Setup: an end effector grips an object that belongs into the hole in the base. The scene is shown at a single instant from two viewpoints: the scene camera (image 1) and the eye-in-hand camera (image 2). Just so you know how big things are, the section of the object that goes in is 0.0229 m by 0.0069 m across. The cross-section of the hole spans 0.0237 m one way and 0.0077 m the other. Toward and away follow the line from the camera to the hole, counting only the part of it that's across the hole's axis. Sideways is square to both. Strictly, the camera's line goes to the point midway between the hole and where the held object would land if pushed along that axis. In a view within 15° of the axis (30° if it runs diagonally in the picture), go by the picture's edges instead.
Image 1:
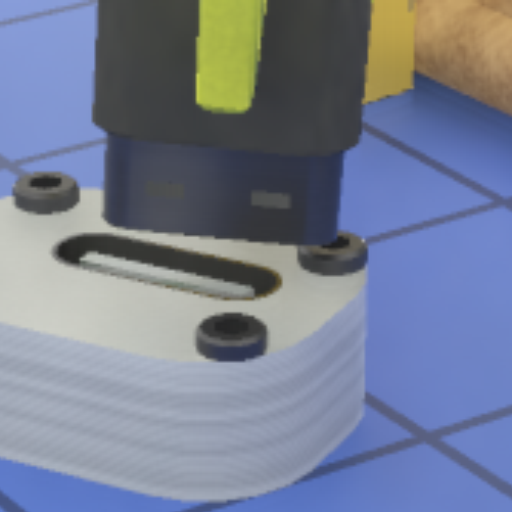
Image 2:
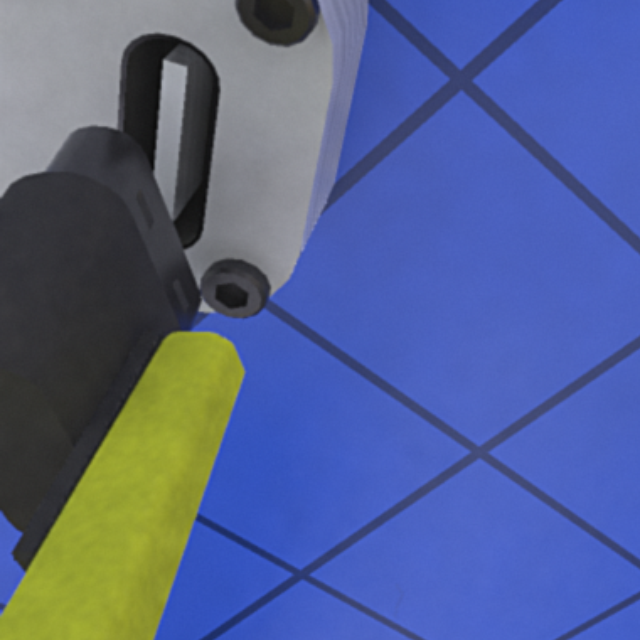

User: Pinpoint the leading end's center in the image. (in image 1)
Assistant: (219, 228)

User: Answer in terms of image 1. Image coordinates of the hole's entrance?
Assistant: (165, 266)

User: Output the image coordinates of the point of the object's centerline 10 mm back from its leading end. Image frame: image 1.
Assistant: (225, 126)

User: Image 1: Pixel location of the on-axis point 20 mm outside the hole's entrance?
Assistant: (163, 71)

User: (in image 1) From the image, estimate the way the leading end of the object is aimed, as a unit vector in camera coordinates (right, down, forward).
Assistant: [-0.05, 0.89, 0.46]

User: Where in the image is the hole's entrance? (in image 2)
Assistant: (164, 150)

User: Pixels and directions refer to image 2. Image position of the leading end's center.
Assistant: (137, 229)

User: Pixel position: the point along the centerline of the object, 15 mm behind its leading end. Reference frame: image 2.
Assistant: (86, 334)

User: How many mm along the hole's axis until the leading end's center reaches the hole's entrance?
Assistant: 5.3 mm

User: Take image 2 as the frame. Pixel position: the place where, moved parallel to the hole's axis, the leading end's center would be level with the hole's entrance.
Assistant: (159, 200)

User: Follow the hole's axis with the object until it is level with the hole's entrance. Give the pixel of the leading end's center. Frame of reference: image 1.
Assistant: (219, 278)

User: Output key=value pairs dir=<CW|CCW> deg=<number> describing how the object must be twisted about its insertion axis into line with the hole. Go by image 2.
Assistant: dir=CW deg=21

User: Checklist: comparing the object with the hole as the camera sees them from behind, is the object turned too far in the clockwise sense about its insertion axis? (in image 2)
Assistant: No

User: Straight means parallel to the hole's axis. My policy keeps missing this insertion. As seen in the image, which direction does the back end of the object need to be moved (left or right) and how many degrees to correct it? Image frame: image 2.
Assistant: Left, 7 degrees

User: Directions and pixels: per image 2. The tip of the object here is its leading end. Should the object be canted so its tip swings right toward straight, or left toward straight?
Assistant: Right

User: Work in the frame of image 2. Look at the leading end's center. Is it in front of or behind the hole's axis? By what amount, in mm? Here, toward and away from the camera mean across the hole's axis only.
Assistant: 5.5 mm behind

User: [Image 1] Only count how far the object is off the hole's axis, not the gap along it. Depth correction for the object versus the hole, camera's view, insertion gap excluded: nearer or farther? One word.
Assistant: farther

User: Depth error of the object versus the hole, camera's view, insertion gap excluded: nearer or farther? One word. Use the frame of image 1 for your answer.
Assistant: nearer
